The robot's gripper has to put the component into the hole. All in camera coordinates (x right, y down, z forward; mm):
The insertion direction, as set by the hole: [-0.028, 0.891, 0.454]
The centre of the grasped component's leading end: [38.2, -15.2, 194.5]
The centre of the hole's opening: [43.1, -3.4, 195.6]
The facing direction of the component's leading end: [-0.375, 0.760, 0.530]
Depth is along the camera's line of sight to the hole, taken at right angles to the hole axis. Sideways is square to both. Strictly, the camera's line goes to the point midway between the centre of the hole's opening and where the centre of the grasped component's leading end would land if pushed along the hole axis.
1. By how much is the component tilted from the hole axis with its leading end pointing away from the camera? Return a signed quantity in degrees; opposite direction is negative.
+3

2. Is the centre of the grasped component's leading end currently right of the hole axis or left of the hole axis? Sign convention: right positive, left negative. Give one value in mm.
-6

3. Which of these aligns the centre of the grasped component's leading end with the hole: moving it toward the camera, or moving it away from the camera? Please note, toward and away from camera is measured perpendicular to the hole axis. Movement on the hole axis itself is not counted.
toward

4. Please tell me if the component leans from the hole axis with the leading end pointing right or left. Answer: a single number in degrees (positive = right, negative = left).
-22
